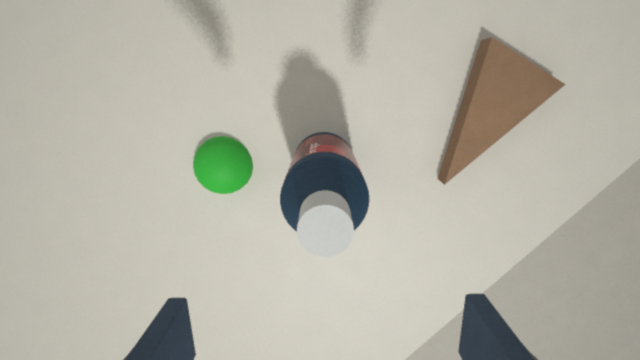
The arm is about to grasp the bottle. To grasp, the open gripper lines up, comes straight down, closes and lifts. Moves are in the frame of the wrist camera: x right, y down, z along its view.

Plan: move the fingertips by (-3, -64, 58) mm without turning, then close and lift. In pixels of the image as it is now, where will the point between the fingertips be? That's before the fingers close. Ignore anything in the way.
(318, 155)

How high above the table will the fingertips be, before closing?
123 mm

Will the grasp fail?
Yes.
